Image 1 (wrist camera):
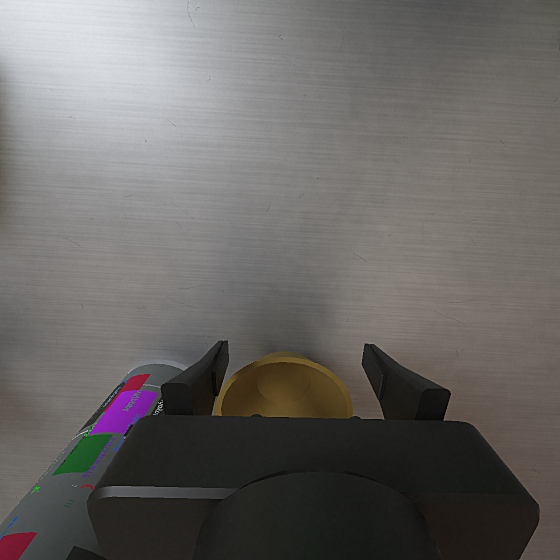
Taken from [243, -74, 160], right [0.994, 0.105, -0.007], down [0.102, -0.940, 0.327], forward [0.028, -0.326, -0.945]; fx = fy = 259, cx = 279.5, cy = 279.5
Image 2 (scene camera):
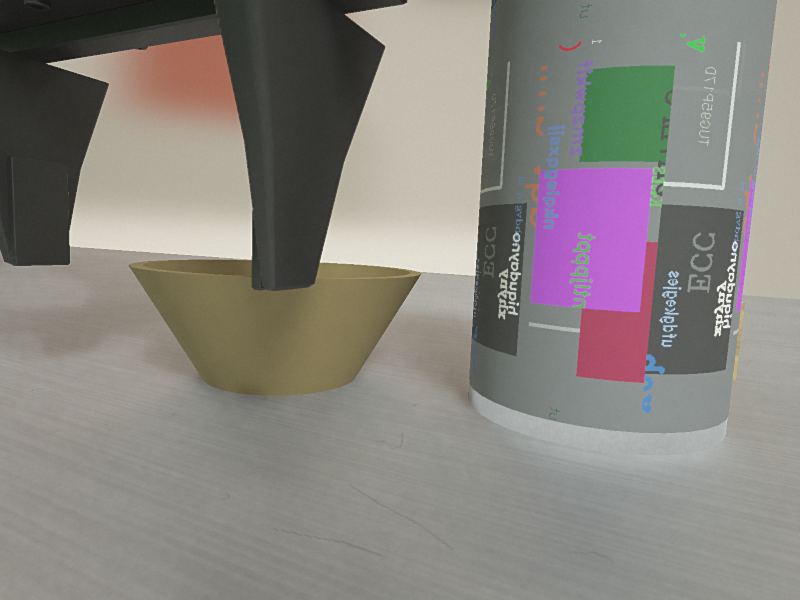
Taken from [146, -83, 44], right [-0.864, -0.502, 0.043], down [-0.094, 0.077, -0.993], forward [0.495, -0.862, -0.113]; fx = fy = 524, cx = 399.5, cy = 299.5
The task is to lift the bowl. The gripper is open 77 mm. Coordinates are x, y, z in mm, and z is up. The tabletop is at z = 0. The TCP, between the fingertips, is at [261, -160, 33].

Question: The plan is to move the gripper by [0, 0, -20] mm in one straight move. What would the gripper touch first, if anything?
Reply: Nothing

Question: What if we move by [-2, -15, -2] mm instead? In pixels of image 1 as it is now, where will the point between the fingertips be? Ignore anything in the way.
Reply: [288, 371]

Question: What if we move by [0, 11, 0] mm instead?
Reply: [298, 335]

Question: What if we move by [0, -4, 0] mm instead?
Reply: [294, 358]

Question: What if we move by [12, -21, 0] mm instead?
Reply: [310, 383]

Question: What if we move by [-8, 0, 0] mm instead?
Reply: [281, 350]
